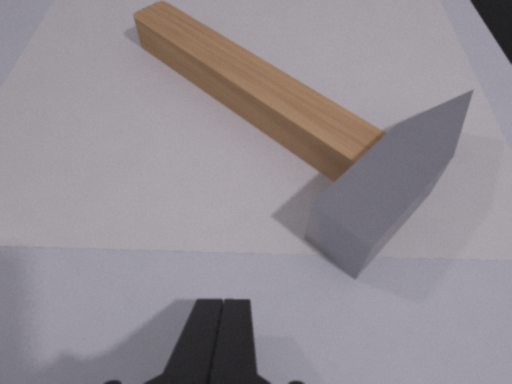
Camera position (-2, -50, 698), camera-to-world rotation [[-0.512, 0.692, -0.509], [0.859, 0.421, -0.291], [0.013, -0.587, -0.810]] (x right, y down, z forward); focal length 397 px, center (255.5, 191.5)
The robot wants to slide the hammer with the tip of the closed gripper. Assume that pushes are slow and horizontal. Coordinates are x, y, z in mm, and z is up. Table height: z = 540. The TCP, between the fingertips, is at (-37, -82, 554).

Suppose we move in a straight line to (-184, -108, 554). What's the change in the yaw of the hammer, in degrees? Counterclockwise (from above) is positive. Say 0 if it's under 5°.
-53

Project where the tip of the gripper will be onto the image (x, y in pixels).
(328, 77)

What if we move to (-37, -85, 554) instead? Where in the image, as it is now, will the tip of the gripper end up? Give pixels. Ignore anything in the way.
(218, 317)

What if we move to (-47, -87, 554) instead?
(228, 293)

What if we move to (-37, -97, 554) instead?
(190, 300)

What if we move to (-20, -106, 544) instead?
(147, 335)

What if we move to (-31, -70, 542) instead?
(243, 362)
